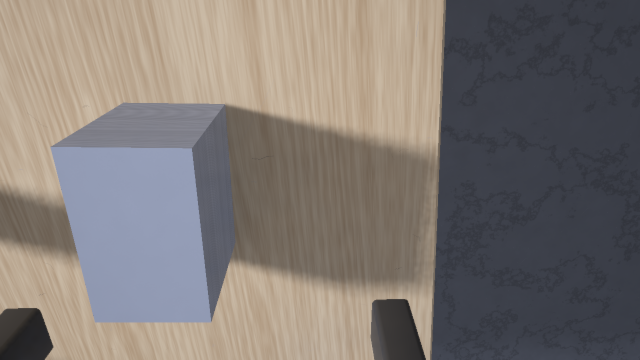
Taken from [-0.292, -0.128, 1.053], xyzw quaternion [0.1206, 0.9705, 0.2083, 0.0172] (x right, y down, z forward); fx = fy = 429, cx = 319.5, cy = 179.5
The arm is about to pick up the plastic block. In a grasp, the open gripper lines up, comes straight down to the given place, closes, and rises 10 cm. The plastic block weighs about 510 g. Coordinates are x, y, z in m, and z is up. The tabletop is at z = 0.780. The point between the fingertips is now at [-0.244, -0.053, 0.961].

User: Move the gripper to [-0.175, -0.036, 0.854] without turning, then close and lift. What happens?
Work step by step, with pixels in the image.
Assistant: Open fingertips: [57, 233] and [225, 229]
Their height above the table: 0.074 m
Way in: clear.
The fingers overlap it by 0.010 m from their tips.
Width at the pads: 0.065 m
Once gripped, the pads press on it head-on.
Weight: about 510 g
Center of mass: [164, 205], 0.002 m horizontally from the middle of where it's gripped
The pads can hold that.
Answer: It's held firmly, and lifts cleanly.

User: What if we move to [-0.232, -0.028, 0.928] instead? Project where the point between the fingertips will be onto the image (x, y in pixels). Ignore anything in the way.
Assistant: [221, 318]

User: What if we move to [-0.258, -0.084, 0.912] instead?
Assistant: [249, 150]
